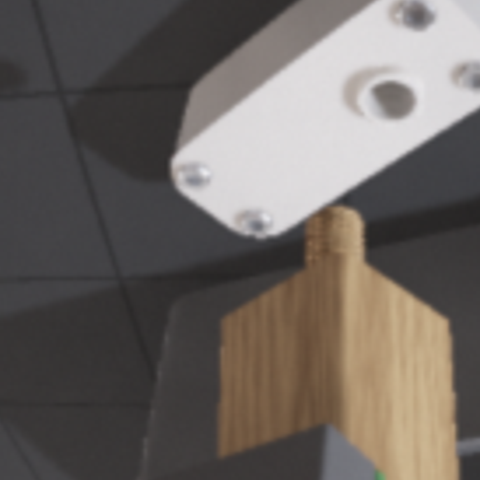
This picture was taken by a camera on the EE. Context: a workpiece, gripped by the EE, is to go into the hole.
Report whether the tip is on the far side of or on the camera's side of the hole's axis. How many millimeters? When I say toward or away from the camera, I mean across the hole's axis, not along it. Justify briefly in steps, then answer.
Tip at (334, 223), hole at (390, 101)
Gap along the axis ≈ 29.9 mm
Pushed straight in, it lands at (342, 96)
Its miss has a component of 4.2 px towards the camera
Scale that way ≈ 4.85 px/mm
Offset = 4.2 / 4.85 = 0.9 mm
=> Camera's side, 0.9 mm

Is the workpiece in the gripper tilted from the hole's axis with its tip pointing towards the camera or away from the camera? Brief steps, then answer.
If it were straight, the workpiece would be seen about 45° from end-on
It's seen about 49° from end-on
Its tail end leans 49 - 45 = 4° away from the camera, so its tip points towards the camera
=> Towards

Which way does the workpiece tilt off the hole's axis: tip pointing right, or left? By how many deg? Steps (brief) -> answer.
Tip at (334, 223)
30 mm back along its center line: (337, 413)
If it were straight, that would be at (325, 403)
The difference has a component of 12.1 px right
At about 8.37 px/mm, that's 12.1 / 8.37 = 1.4 mm
Its tail end leans asin(1.4 / 30) = 3° that way, so its tip points left
=> Left, 3 degrees
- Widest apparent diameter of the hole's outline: 52 px
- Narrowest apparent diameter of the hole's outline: 41 px
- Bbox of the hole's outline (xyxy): [364, 80, 416, 121]
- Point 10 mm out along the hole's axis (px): (391, 139)
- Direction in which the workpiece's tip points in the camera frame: [-0.02, -0.83, 0.56]
